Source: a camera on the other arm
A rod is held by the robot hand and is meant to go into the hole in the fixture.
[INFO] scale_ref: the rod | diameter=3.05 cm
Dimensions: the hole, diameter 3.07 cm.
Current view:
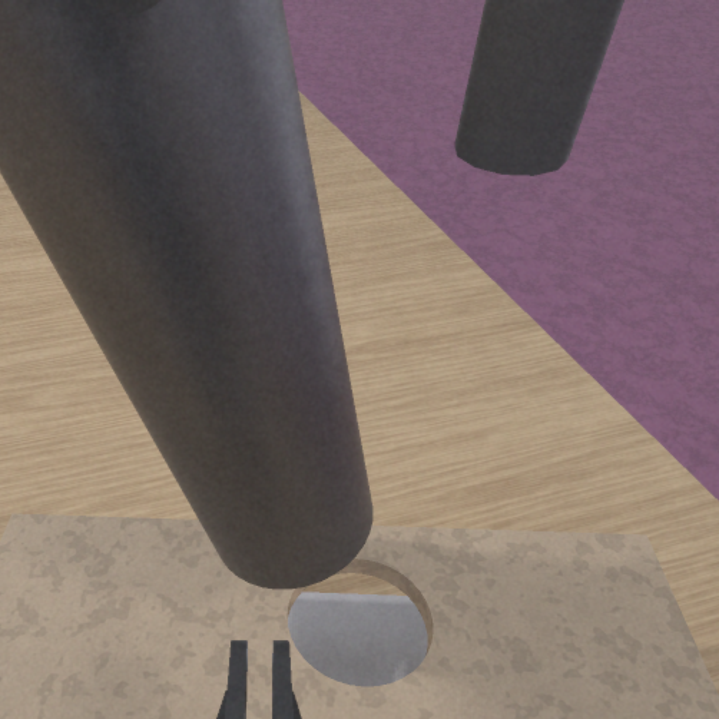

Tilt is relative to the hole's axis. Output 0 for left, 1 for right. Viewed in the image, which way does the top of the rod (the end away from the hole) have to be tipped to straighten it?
1
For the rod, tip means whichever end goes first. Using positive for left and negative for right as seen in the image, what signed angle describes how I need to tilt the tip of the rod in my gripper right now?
13°
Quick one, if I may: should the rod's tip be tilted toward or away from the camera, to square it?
Toward
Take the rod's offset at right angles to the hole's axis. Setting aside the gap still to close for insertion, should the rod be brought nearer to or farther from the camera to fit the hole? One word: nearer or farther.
nearer
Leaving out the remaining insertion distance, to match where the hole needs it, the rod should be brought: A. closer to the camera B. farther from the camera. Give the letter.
A
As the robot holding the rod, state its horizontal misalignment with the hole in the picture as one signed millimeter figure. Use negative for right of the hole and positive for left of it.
+16 mm
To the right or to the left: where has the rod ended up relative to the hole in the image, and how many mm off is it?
To the left, 16 mm
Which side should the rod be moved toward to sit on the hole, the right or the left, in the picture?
right
